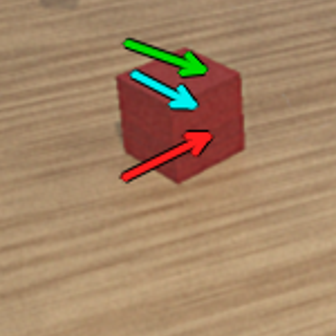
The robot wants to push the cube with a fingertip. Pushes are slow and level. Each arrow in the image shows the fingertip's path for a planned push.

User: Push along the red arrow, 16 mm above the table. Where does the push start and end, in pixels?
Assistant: From (125, 177) to (207, 136)

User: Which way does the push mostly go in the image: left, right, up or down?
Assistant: right

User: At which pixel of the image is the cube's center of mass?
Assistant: (181, 113)

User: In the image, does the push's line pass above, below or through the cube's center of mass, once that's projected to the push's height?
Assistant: Below it

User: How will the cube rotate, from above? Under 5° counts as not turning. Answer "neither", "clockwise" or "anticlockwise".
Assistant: anticlockwise
